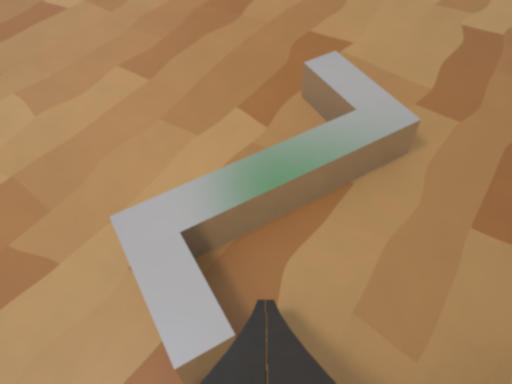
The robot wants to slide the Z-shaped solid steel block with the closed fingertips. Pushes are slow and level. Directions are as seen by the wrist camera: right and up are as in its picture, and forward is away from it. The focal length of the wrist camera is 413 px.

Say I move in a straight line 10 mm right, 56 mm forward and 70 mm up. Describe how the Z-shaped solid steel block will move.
It slides along with almost no turn.

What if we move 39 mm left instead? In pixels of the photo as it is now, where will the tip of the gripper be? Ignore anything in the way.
(169, 312)
